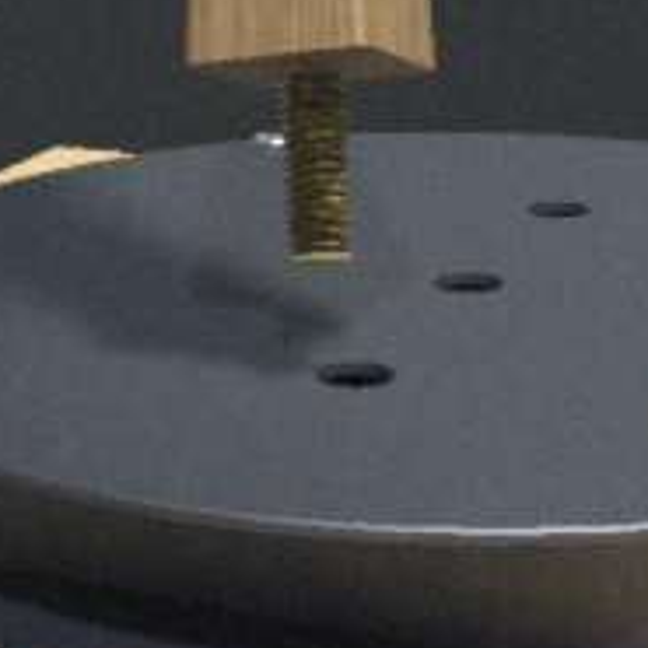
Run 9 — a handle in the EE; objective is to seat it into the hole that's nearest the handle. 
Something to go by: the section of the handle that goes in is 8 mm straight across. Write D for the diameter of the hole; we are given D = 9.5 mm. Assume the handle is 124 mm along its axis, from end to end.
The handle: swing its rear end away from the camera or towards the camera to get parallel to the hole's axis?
towards
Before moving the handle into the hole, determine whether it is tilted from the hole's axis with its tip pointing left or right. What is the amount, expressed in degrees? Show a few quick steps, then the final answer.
Tip at [318, 261]
20 mm back along its center line: [312, 89]
If it were straight, that would be at [318, 91]
The difference has a component of 5.9 px left
At about 8.75 px/mm, that's 5.9 / 8.75 = 0.7 mm
Its rear end leans asin(0.7 / 20) = 2° that way, so its tip points right
Answer: right, 2 degrees
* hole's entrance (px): [355, 374]
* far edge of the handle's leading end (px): [319, 263]
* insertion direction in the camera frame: [0.02, 0.94, 0.33]
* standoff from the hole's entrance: 13.9 mm
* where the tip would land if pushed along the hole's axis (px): [318, 374]
